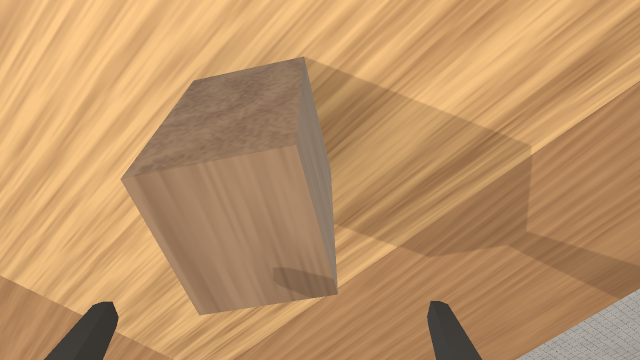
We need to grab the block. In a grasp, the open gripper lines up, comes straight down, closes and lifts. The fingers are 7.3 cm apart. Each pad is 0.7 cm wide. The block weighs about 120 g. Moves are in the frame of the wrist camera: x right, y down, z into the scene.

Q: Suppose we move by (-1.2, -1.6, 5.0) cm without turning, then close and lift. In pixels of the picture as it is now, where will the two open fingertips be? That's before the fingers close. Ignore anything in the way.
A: (153, 218) and (358, 218)

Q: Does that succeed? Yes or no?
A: Yes
